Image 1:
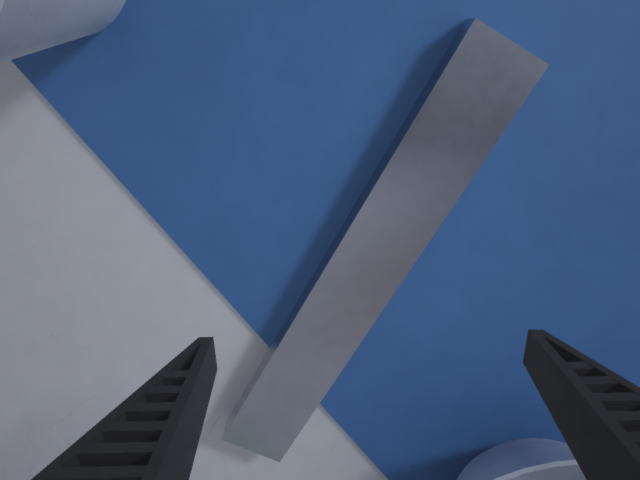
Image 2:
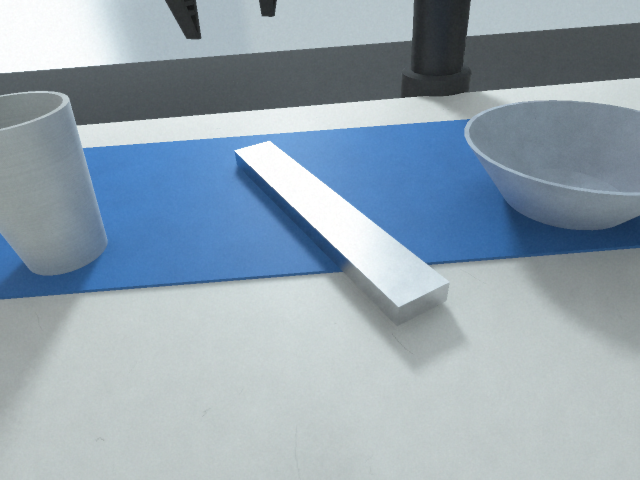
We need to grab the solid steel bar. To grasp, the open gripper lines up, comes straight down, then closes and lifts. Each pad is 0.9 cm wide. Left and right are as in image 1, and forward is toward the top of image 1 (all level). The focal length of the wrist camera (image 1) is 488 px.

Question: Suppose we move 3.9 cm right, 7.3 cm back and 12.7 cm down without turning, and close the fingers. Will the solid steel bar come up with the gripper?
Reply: No.
